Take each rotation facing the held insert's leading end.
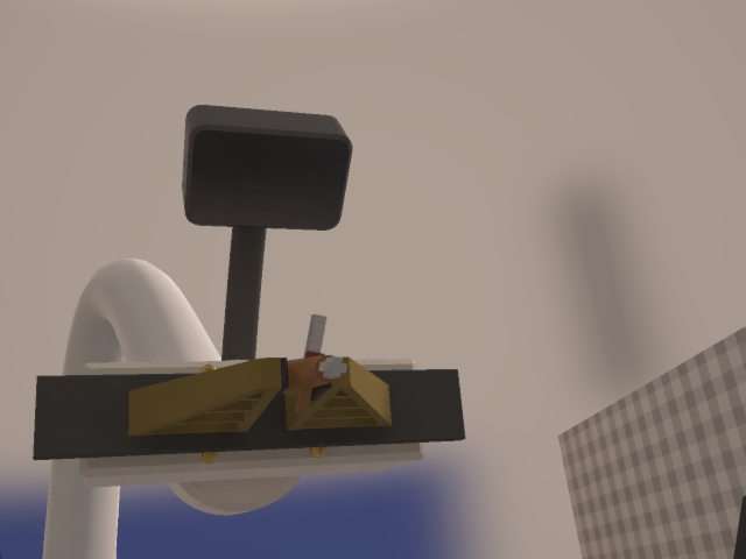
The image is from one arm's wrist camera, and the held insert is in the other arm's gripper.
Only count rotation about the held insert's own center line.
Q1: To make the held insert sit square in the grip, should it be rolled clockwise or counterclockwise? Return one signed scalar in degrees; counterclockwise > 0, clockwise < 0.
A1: +12
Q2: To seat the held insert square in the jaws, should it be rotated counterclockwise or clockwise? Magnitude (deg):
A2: Counterclockwise, 12°
